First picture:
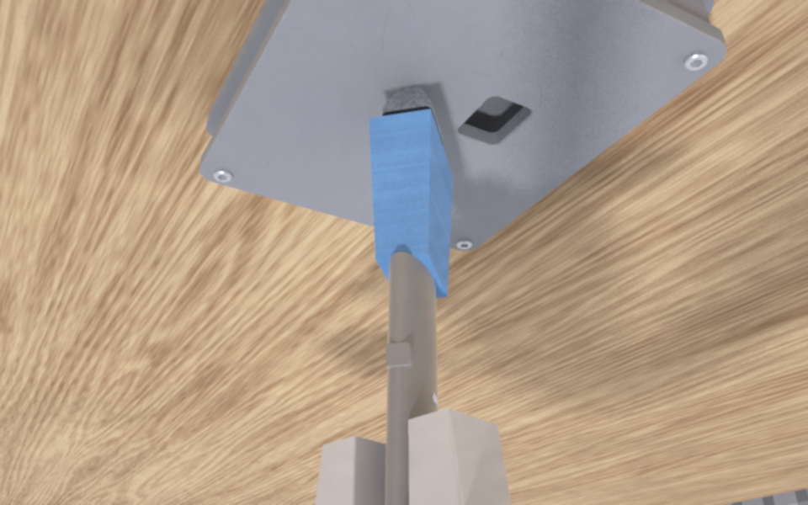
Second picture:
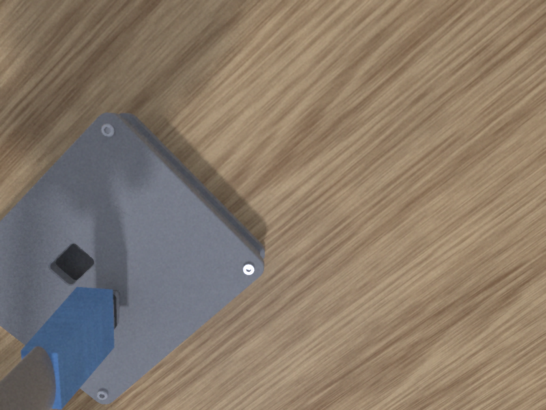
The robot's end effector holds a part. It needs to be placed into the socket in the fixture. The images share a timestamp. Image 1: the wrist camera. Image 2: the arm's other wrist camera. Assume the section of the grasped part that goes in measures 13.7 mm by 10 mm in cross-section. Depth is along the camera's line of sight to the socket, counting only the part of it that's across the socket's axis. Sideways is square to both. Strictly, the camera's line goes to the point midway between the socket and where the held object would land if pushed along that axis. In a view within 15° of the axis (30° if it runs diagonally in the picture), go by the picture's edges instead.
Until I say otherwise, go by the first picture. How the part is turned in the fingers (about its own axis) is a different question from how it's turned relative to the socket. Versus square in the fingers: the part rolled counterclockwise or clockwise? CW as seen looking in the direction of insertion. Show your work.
Across its leading end, its midline runs from [401, 98] to [425, 95]
Square in the fingers, that would run from [404, 102] to [422, 91]
So it's rolled about 31° clockwise
So: clockwise
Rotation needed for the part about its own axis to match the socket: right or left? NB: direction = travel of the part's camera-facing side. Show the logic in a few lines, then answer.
Across its leading end, its midline runs from [401, 98] to [425, 95]
Matched to the socket, that would run from [402, 93] to [423, 100]
So it's rolled about 42° left
So: right
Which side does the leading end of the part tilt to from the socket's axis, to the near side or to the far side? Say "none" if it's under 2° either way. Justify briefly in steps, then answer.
If it were straight, the part would be seen about 50° from end-on
It's seen about 50° from end-on
Its rear end leans 50 - 50 = 0°
So: none
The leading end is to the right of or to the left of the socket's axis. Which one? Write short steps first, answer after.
Leading end at [413, 97], socket at [493, 122]
Gap along the axis ≈ 0.2 mm
Pushed straight in, it lands at [413, 96]
Its miss has a component of 79.7 px left
Scale that way ≈ 4.7 px/mm
Offset = 79.7 / 4.7 = 17.0 mm
So: left
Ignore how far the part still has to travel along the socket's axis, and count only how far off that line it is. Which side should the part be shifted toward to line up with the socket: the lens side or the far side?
the far side
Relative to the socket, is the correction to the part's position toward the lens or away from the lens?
Away from the lens
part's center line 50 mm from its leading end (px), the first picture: [413, 317]
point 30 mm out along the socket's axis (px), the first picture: [501, 242]
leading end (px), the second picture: [113, 298]
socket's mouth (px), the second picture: [71, 264]
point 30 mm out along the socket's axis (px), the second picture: [13, 308]
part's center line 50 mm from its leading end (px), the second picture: [21, 404]
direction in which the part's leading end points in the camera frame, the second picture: [-0.01, -0.25, 0.97]
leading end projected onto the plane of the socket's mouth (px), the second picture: [113, 298]
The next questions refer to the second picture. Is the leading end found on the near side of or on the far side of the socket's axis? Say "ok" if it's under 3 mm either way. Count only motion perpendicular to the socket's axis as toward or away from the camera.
ok
